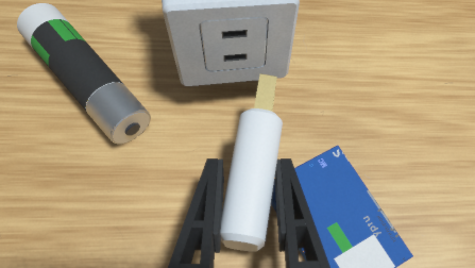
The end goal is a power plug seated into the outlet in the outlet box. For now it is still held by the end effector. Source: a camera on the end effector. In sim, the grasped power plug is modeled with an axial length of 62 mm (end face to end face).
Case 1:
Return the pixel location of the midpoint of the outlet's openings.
(235, 46)
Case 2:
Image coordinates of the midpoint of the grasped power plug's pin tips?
(267, 84)
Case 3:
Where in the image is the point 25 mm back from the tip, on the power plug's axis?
(257, 145)
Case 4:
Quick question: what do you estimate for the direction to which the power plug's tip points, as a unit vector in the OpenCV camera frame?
[0.13, -0.94, 0.30]
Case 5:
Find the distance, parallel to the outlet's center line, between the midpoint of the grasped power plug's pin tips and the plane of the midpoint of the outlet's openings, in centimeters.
0.67 cm
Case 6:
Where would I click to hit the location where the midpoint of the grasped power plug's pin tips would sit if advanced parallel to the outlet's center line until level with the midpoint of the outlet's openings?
(265, 69)
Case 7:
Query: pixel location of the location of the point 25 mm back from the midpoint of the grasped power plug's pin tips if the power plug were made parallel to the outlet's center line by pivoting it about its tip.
(278, 144)
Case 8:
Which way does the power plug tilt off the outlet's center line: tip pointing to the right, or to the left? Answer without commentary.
Right
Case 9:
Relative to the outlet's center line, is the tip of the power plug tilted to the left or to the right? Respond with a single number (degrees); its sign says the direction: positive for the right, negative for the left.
17.0
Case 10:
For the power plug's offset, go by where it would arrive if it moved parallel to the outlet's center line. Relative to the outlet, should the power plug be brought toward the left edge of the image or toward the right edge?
It should be brought toward the left edge.
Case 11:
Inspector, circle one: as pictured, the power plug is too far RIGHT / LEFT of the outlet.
Right
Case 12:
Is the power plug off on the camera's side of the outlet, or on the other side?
the other side
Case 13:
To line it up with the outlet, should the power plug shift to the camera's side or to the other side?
the camera's side
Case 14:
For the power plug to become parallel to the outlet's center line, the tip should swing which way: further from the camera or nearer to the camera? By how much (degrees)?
1.1° further
